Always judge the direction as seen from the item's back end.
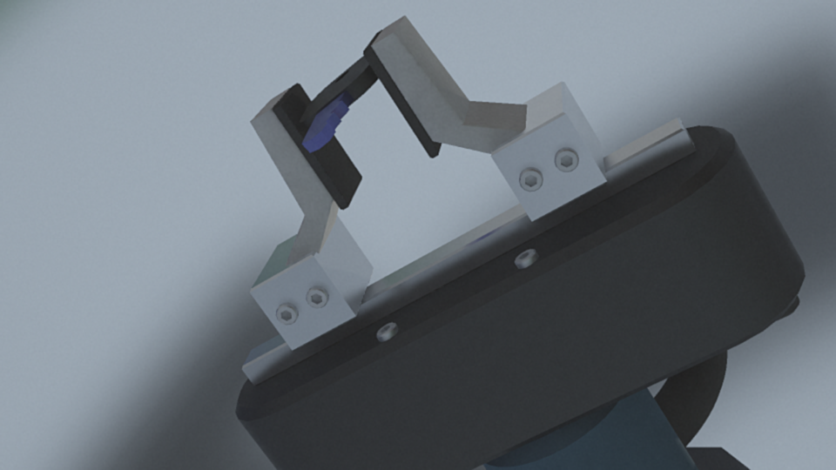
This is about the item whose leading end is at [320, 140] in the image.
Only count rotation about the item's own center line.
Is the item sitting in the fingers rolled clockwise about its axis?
yes
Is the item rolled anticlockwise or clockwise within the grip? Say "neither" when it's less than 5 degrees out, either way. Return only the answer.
clockwise
